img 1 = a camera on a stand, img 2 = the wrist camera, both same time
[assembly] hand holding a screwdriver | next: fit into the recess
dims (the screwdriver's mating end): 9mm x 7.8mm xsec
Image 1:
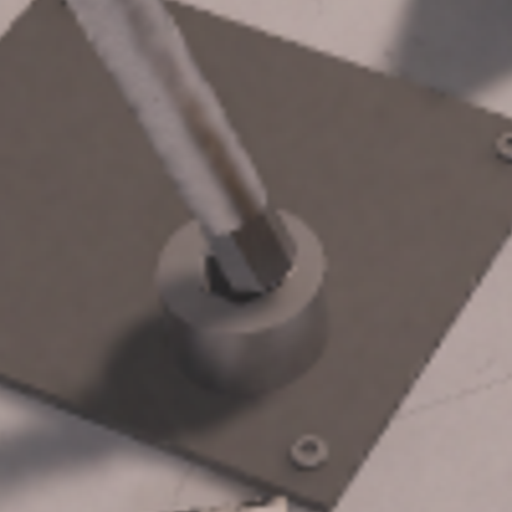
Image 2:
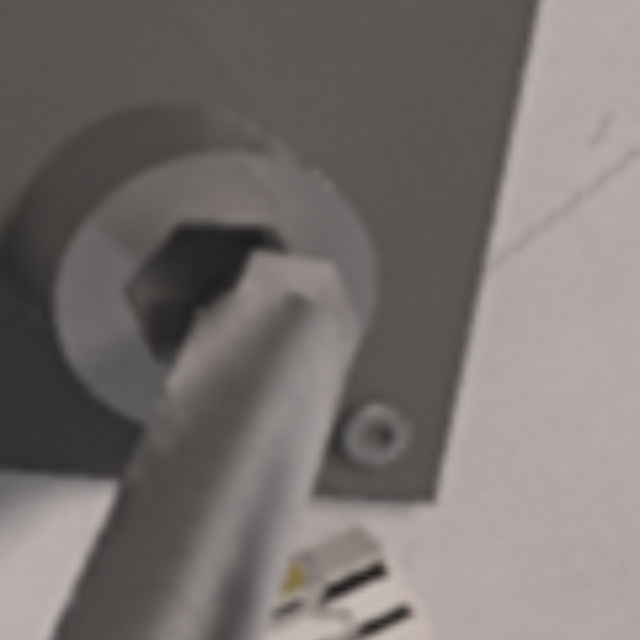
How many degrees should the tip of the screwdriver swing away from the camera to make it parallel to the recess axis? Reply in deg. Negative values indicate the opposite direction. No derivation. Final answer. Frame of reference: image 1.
14
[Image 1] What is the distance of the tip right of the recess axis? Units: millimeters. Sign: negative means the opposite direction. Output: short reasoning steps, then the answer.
Tip at [266, 270], recess at [240, 267]
Gap along the axis ≈ 1.7 mm
Pushed straight in, it lands at [268, 279]
Its miss has a component of 25.6 px right
Scale that way ≈ 8.5 px/mm
Offset = 25.6 / 8.5 = 3.0 mm
Answer: 3.0
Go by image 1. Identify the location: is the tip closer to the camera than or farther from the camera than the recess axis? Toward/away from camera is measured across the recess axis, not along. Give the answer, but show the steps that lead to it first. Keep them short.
Image 1: tip at [266, 270], recess at [240, 267]
Image 2: tip at [284, 310], recess at [214, 295]
Let g be the gap along the axis, d the offset away from image 1's camera, and s the offset to the right in image 1
s ≈ 3.0 mm
In image 1 it looks -0.7 mm out along the axis: 0.65 g + 0.76 d - 0.01 s = -0.7
In image 2 it looks 3.4 mm out along the axis: 0.44 g - 0.88 d + 0.17 s = 3.4
Solving: g = 1.8 mm, d = -2.4 mm
Answer: Closer
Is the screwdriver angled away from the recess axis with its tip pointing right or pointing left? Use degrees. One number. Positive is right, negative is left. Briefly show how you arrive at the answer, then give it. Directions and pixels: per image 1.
Tip at [266, 270]
30 mm back along its center line: [158, 77]
If it were straight, that would be at [247, 96]
The difference has a component of 86.8 px left
At about 9.04 px/mm, that's 86.8 / 9.04 = 9.6 mm
Its tail end leans asin(9.6 / 30) = 19° that way, so its tip points right
Answer: 19
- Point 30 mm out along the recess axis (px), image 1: [219, 94]
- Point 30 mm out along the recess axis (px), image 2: [382, 473]
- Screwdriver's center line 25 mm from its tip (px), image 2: [238, 430]
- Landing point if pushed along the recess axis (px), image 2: [275, 302]
